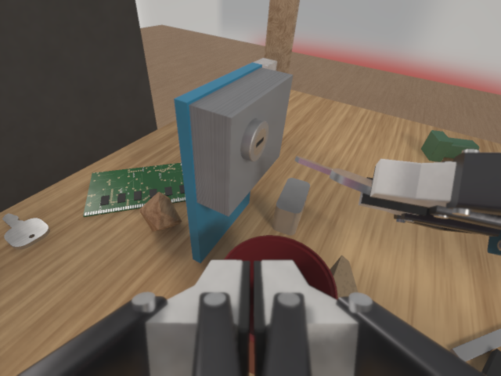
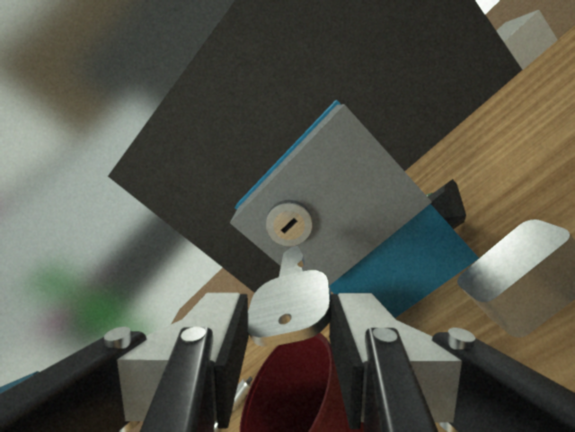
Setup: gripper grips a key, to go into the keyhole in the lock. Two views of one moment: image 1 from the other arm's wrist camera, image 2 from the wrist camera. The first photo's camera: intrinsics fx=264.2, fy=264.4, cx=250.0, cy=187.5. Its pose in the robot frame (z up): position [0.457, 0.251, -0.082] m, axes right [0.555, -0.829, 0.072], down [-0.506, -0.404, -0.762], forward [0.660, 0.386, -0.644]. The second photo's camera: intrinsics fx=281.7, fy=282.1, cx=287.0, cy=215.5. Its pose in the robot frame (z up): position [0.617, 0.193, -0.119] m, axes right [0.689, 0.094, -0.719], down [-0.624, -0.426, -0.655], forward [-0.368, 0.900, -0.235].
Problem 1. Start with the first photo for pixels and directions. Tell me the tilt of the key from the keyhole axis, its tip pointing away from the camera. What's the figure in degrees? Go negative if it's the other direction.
4
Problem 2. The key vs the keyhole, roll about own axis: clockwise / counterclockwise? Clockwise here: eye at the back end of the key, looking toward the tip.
clockwise
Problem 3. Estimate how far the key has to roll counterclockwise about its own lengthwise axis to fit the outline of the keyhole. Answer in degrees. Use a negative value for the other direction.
26
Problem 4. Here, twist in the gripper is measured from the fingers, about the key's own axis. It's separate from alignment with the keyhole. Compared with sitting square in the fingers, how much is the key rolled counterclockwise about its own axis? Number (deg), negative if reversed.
20
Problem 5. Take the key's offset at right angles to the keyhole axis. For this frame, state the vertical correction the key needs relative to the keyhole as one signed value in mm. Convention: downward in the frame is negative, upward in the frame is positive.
+2.0 mm
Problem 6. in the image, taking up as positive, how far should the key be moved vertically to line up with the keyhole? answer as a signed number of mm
+2.0 mm
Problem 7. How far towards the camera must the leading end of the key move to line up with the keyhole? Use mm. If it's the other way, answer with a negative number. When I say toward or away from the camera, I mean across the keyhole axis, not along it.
2.6
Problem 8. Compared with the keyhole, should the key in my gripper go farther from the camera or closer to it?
It should go closer to the camera.
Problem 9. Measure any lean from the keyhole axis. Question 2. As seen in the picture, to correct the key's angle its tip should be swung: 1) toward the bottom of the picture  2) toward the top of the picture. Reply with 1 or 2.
1
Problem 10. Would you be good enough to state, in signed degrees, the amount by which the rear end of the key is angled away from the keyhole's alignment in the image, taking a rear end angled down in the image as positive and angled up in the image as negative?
+2°
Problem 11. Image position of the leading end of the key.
[296, 158]
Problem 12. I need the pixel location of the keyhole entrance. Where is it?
[259, 142]
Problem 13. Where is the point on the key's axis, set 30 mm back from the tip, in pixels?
[353, 180]
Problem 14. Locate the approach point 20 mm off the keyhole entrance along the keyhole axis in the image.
[294, 153]
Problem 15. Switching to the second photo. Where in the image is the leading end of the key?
[295, 248]
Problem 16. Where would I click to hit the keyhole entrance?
[289, 225]
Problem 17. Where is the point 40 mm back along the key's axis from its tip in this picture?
[287, 323]
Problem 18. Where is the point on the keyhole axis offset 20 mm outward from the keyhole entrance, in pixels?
[288, 244]
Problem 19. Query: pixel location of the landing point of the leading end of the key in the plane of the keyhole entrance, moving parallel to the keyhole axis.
[295, 228]
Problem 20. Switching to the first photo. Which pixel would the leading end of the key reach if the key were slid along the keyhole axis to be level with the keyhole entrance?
[260, 146]
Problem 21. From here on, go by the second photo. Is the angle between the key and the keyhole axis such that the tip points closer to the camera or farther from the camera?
closer
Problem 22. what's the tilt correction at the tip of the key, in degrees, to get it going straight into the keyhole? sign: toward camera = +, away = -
-3°
